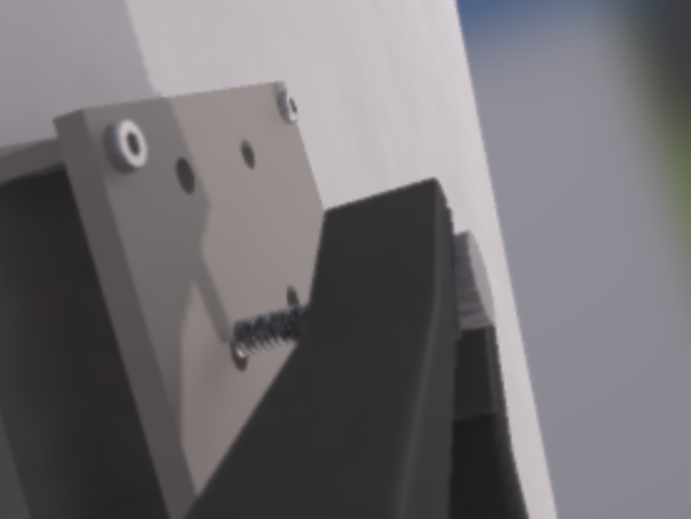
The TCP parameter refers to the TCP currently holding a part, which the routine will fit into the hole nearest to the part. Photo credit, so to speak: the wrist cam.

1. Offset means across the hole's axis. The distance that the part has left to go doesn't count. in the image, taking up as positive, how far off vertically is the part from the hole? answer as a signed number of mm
+1.7 mm
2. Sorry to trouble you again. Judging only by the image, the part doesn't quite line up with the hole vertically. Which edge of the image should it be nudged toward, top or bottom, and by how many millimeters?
Bottom, 1.7 mm
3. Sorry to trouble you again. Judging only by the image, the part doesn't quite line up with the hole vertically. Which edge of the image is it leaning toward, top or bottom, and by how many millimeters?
Top, 1.7 mm
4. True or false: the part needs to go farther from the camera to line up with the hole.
True
